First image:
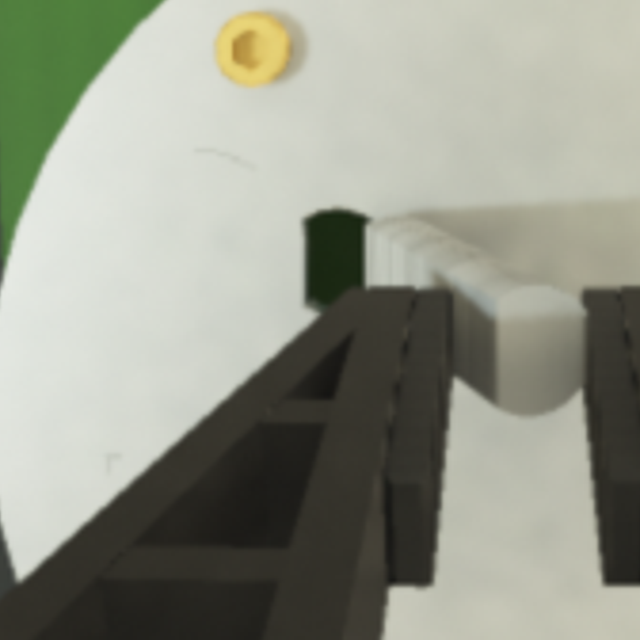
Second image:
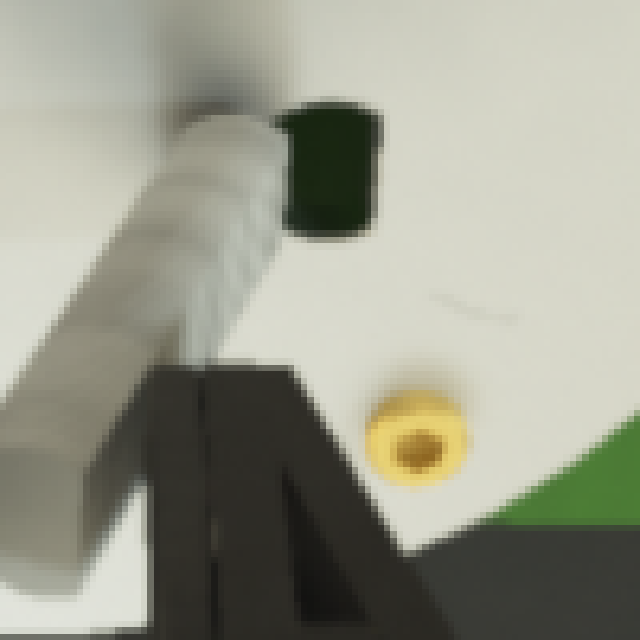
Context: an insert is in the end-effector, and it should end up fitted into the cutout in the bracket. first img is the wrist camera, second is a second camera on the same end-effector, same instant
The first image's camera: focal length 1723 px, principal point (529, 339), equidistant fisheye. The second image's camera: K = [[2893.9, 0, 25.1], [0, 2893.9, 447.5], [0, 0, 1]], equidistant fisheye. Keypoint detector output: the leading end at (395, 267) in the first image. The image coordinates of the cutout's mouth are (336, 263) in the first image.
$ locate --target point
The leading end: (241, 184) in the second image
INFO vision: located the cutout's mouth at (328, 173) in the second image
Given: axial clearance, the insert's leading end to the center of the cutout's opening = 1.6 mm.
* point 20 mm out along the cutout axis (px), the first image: (307, 310)
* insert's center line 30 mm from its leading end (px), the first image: (524, 345)
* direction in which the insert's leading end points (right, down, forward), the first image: [-0.34, -0.20, 0.92]
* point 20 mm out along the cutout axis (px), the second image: (354, 391)
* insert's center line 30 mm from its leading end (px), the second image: (43, 502)
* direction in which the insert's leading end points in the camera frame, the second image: [0.36, -0.55, 0.75]
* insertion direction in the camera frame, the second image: [0.02, -0.61, 0.79]
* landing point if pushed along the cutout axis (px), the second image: (240, 168)
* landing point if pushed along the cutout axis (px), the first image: (396, 264)

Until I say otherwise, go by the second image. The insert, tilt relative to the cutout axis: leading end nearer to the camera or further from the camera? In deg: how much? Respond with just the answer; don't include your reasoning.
further, 3.6°

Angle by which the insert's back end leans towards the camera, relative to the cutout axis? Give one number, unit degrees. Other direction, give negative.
3.6

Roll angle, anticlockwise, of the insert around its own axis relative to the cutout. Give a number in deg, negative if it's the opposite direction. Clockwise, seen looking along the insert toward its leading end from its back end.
0.0

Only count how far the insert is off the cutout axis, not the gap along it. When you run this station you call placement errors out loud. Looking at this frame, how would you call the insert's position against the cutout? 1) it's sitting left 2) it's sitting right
1

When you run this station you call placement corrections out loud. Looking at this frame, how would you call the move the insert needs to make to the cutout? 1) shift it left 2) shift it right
2

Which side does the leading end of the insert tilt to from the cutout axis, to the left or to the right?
right

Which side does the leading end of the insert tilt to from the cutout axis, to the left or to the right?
right
